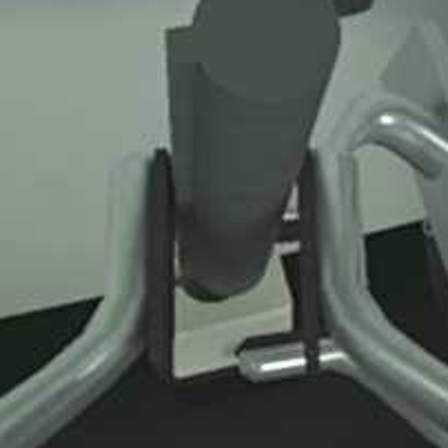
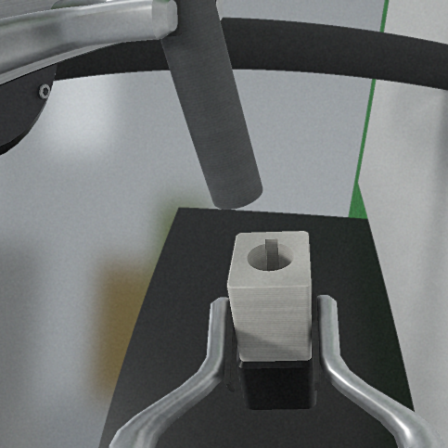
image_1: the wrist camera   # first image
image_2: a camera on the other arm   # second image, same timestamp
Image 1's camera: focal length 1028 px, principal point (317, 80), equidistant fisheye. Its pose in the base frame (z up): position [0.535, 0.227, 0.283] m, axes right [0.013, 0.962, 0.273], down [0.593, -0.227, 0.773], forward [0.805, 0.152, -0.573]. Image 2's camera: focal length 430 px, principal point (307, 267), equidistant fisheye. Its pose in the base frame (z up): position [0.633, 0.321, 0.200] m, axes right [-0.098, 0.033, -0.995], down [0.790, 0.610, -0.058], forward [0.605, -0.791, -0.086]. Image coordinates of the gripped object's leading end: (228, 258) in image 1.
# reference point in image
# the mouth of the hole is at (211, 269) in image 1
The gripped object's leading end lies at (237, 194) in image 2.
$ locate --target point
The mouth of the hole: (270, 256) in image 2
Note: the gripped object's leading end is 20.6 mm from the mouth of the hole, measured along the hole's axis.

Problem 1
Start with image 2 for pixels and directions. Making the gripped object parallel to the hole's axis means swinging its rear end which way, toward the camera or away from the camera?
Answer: away
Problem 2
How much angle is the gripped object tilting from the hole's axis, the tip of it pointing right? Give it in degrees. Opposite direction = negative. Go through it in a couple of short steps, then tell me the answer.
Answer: Tip at (237, 194)
30 mm back along its center line: (202, 75)
If it were straight, that would be at (226, 69)
The difference has a component of 23.4 px left
At about 4.82 px/mm, that's 23.4 / 4.82 = 4.9 mm
Its rear end leans asin(4.9 / 30) = 9° that way, so its tip points right
Answer: 9
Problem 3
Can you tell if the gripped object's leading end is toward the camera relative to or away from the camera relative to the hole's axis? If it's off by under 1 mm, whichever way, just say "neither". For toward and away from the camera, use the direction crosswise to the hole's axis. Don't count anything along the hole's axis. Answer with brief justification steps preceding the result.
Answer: Image 2: tip at (237, 194), hole at (270, 256)
Image 1: tip at (228, 258), hole at (211, 269)
Let g be the gap along the axis, d the offset away from image 2's camera, and s the offset to the right in image 2
s ≈ -6.7 mm
In image 2 it looks 15.2 mm out along the axis: 0.81 g + 0.59 d + 0.02 s = 15.2
In image 1 it looks 3.2 mm across the axis (right is positive): -0.99 d - 0.14 s = 3.2
Solving: g = 20.6 mm, d = -2.3 mm
Answer: toward
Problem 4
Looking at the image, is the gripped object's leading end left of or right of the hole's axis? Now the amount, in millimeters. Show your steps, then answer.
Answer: Tip at (237, 194), hole at (270, 256)
Gap along the axis ≈ 20.6 mm
Pushed straight in, it lands at (245, 263)
Its miss has a component of 25.3 px left
Scale that way ≈ 3.75 px/mm
Offset = 25.3 / 3.75 = 6.7 mm
Answer: left, 6.7 mm
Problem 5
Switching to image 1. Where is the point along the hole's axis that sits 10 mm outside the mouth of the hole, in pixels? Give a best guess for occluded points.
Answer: (206, 250)
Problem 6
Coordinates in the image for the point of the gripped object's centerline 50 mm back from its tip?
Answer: (244, 161)
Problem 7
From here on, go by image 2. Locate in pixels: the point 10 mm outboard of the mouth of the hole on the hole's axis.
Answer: (268, 224)
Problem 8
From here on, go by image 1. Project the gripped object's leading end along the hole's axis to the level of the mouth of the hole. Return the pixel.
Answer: (236, 298)
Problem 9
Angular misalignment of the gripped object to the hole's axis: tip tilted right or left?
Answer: left
